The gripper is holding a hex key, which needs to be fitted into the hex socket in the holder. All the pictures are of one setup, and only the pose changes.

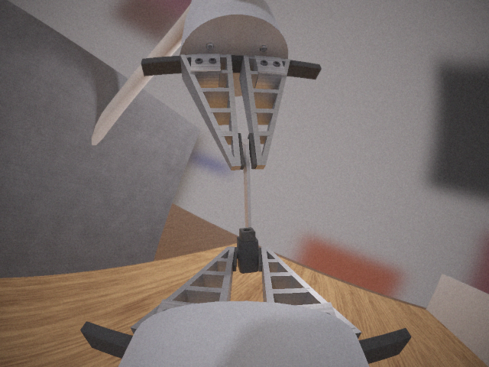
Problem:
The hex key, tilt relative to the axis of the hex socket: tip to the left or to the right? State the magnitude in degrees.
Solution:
0.4° right
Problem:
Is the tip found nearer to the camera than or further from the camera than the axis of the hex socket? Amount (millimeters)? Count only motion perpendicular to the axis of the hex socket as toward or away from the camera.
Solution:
8.2 mm nearer

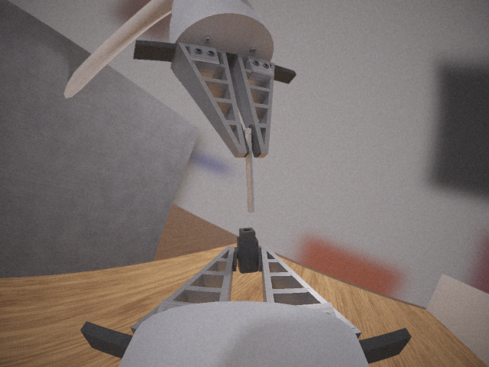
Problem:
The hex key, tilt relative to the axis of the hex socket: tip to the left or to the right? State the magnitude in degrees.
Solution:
1.2° right
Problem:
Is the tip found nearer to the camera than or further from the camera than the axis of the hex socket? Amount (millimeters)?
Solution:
0.6 mm nearer

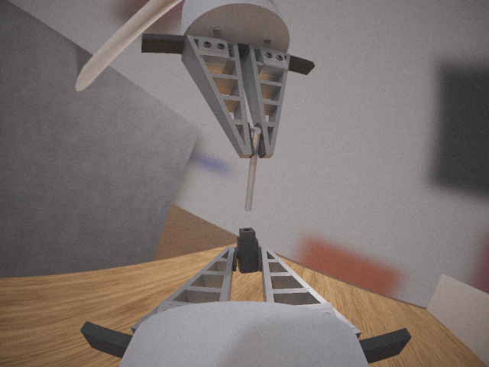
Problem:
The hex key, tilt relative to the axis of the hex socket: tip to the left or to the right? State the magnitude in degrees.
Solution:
7.1° left
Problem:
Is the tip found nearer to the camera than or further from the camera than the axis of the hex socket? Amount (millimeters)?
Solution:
1.2 mm further

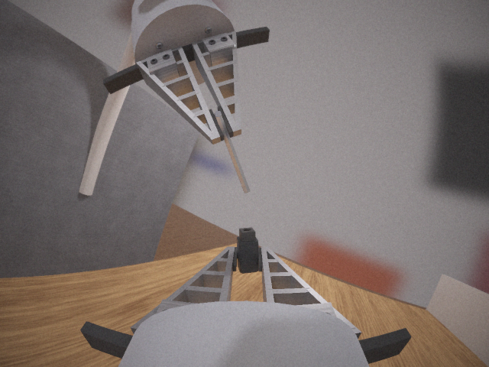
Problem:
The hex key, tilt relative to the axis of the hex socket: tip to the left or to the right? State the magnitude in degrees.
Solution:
19.2° right
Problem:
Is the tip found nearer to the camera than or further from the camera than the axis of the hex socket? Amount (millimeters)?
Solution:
3.6 mm nearer

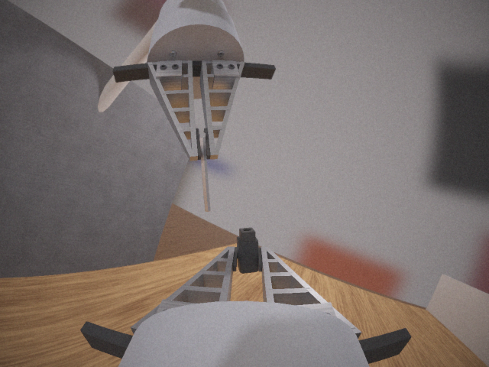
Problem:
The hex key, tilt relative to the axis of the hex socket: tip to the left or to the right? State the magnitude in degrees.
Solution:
2.3° right
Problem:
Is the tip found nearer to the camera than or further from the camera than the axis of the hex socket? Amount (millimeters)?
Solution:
6.5 mm further

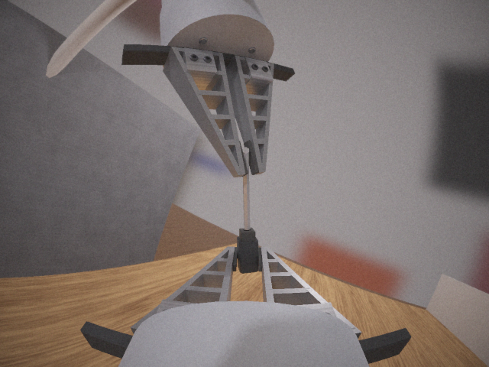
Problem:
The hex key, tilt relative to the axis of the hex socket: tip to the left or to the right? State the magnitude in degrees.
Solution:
0.0°
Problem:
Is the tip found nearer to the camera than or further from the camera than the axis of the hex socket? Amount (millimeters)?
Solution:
0.0 mm

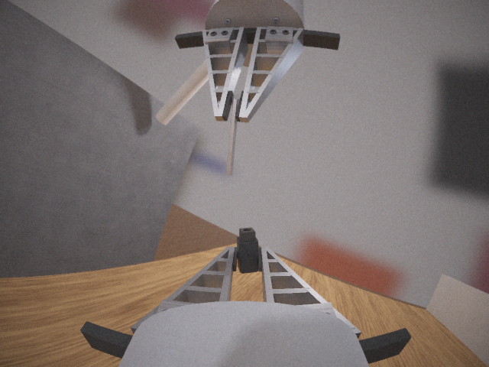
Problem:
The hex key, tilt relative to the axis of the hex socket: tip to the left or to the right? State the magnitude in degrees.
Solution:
6.4° left
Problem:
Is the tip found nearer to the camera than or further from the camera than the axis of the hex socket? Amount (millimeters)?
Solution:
3.6 mm further

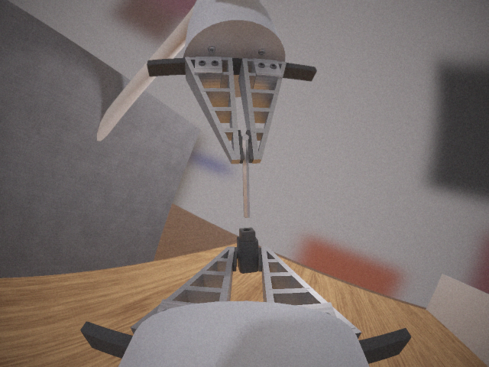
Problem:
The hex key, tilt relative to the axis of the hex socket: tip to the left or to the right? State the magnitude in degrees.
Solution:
0.0°
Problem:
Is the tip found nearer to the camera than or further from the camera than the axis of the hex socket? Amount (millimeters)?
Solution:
0.0 mm
